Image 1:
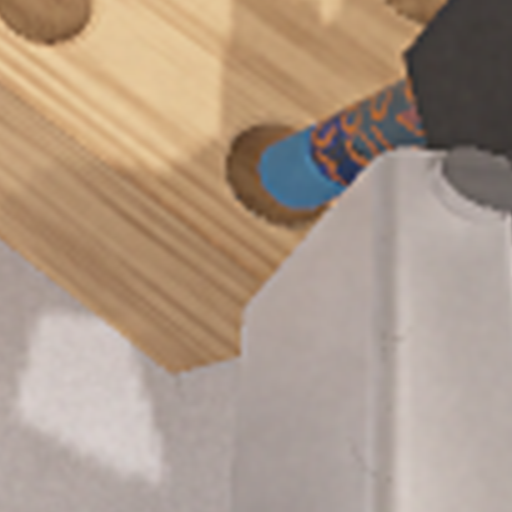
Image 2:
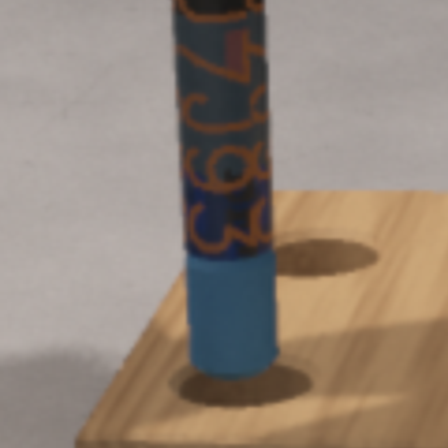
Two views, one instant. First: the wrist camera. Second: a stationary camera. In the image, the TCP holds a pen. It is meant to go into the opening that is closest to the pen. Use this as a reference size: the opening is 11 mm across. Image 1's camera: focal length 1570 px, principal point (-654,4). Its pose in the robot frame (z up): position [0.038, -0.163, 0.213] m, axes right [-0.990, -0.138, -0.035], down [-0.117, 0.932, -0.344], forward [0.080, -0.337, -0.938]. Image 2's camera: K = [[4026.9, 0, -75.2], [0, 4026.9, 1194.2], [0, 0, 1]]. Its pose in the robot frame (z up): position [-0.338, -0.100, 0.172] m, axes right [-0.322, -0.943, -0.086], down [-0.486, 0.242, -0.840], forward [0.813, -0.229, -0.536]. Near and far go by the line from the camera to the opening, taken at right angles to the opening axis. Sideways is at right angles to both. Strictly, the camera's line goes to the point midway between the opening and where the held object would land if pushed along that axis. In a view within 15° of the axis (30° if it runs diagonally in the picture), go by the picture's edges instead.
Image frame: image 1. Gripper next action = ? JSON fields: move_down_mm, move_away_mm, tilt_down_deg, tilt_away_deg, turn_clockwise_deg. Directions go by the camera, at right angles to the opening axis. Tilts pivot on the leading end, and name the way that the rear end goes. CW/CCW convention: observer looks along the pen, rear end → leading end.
{"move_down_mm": -0.8, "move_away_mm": 0.4, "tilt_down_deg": 0, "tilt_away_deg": 0, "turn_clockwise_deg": 0}
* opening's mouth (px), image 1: (284,171)
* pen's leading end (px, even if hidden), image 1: (290,177)
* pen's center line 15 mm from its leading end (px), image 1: (374,138)
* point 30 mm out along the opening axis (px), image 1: (466,86)
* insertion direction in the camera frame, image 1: [0.04, 0.34, 0.94]
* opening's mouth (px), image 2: (245,378)
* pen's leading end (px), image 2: (234,368)
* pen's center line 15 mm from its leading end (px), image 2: (226,188)
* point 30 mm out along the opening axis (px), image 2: (228,11)
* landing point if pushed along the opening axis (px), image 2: (235,381)
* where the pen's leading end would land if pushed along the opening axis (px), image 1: (285,179)
